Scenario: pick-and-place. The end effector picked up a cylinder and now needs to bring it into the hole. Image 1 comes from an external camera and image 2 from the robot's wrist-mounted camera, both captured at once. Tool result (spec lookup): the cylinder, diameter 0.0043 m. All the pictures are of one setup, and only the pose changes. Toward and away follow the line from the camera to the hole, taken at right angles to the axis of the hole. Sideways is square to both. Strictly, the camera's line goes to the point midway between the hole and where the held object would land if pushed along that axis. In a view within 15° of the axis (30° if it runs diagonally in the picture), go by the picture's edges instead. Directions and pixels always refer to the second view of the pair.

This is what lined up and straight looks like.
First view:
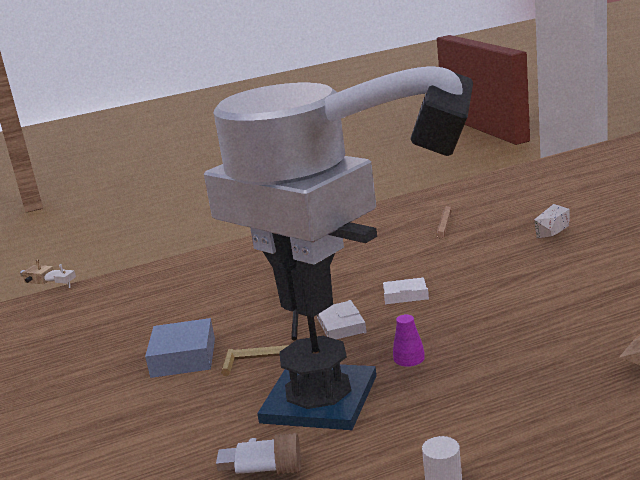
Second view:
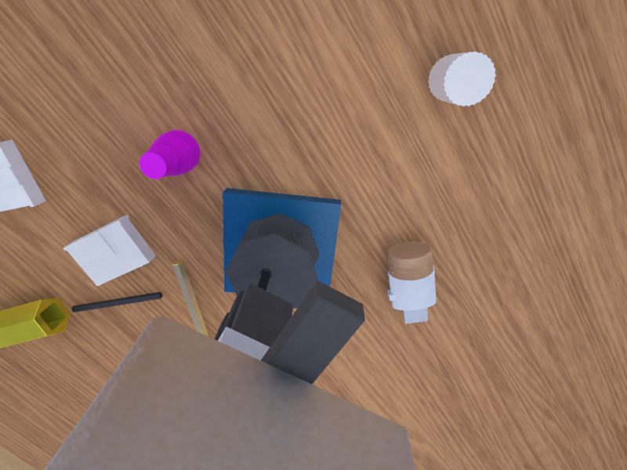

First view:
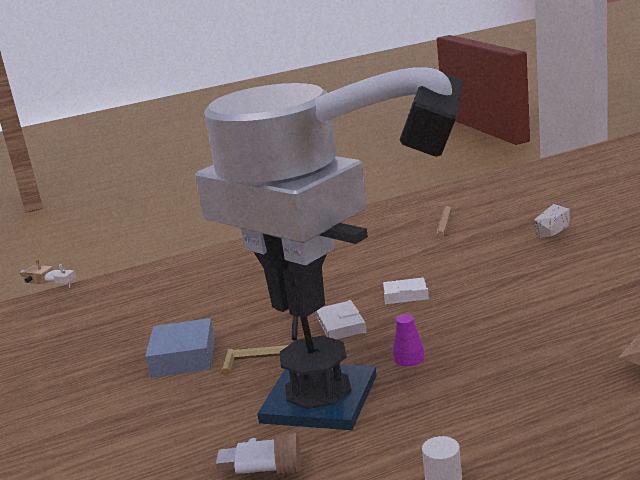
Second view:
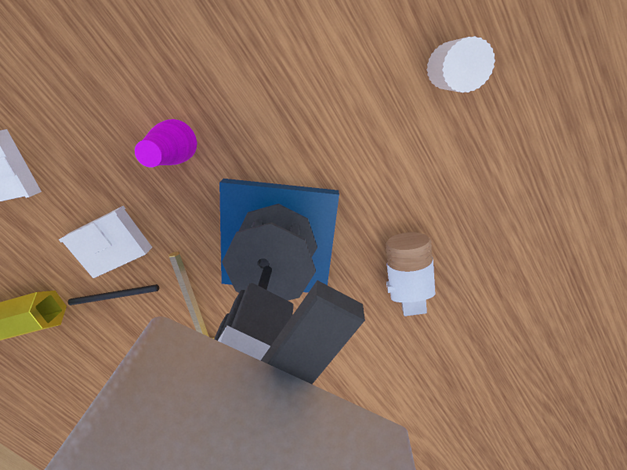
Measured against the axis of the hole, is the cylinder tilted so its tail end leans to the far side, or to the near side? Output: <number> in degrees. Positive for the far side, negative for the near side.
4
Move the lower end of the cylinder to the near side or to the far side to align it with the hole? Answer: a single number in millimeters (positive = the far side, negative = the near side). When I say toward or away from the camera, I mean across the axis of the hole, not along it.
-1.5
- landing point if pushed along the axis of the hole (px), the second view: x=268, y=268
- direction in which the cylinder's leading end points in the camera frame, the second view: [0.06, -0.48, 0.88]

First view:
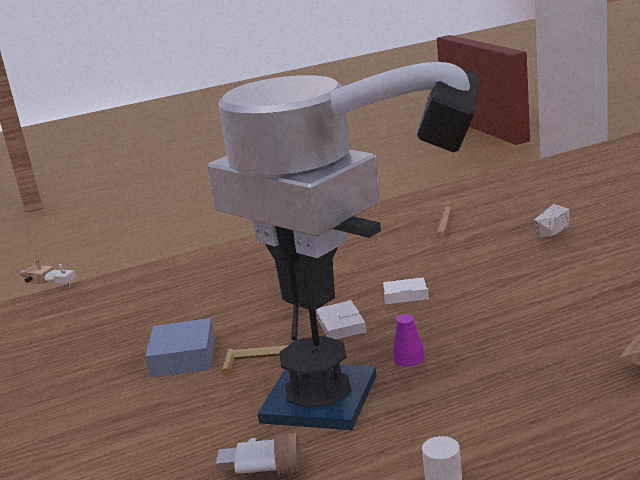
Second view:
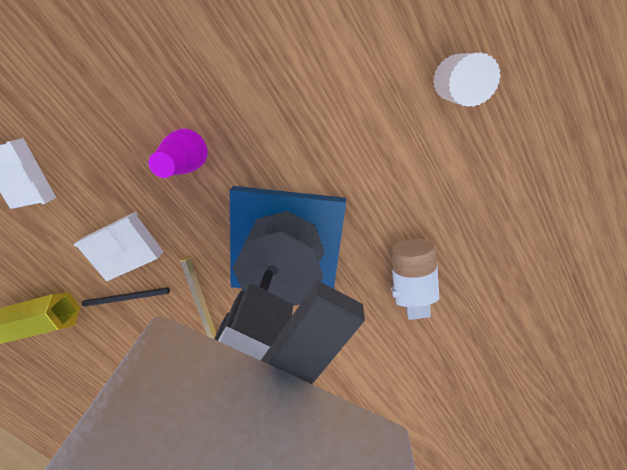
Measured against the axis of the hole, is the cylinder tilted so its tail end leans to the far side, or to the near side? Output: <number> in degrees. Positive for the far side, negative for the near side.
0
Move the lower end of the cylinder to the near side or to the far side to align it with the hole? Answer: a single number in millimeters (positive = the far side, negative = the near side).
0.5
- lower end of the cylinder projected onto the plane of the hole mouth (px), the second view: x=270, y=268
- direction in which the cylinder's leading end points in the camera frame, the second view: [0.08, -0.43, 0.90]

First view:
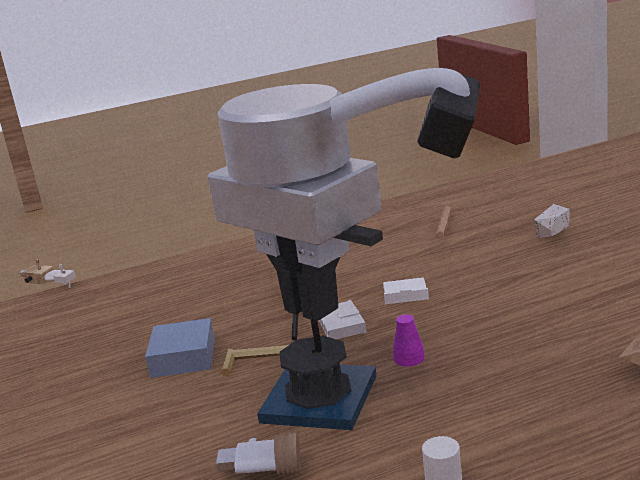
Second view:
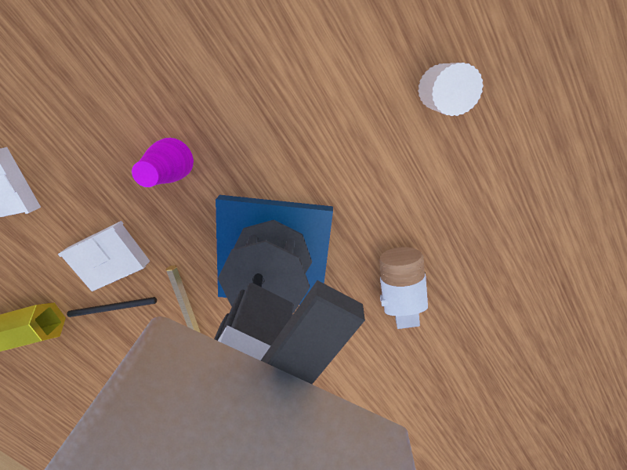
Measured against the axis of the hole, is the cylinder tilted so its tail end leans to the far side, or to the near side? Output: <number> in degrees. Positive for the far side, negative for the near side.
-3
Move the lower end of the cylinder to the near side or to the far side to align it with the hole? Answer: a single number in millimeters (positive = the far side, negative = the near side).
2.2
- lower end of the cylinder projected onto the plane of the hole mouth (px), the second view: x=258, y=276
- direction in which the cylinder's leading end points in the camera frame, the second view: [-0.06, -0.40, 0.91]

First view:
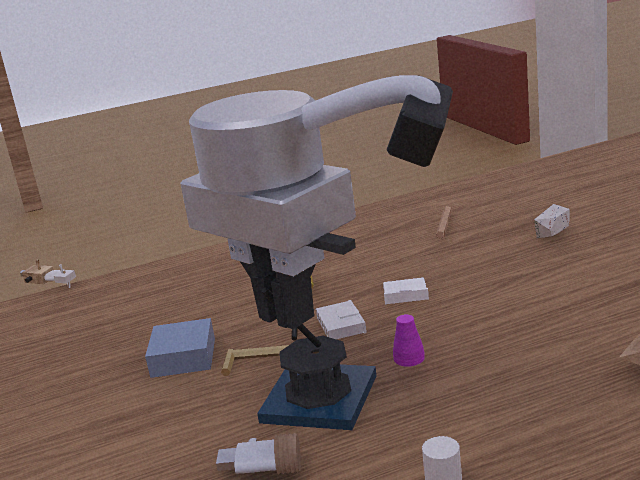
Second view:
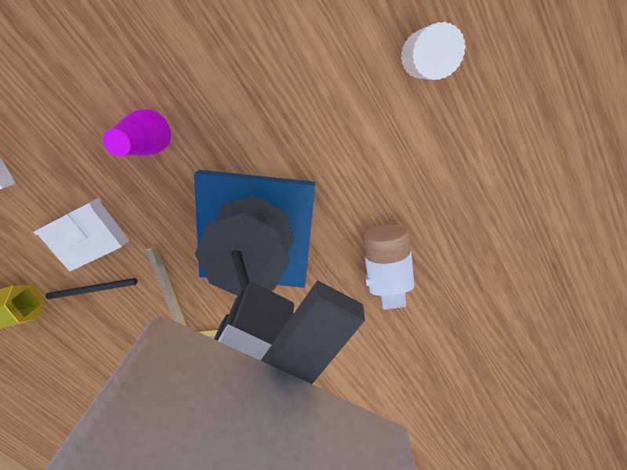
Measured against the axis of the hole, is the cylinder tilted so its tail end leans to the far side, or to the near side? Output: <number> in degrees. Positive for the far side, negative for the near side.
10
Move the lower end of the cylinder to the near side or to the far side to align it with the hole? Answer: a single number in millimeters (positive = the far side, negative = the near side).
3.7
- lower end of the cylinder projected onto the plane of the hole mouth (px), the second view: x=239, y=249
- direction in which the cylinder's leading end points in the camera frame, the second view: [-0.34, -0.70, 0.63]
